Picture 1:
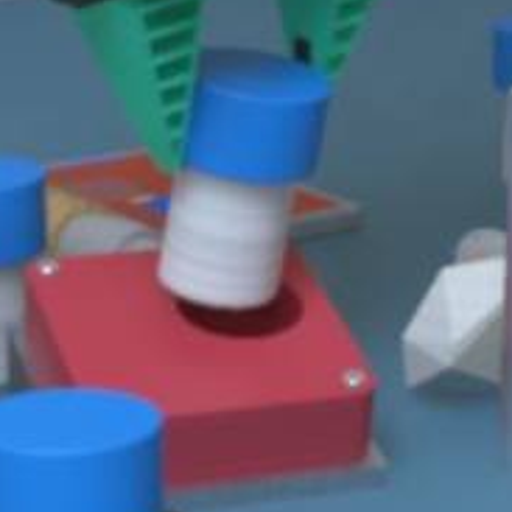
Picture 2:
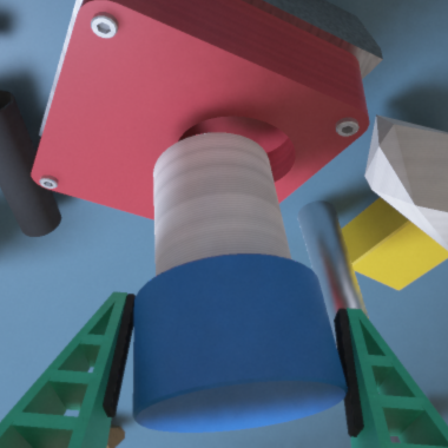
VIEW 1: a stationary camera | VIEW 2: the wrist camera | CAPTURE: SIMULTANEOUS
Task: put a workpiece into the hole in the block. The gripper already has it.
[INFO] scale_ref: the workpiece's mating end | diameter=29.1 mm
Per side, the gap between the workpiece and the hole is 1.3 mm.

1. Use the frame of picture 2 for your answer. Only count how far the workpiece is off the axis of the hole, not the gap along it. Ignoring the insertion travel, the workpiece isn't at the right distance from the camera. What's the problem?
It's too close to the camera.

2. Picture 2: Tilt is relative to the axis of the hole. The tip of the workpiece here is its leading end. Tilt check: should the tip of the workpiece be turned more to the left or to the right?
right

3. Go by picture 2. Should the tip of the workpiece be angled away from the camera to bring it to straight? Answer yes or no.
no

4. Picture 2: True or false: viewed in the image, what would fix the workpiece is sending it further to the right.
True

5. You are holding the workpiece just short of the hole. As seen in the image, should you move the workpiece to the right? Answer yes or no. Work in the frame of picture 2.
Yes
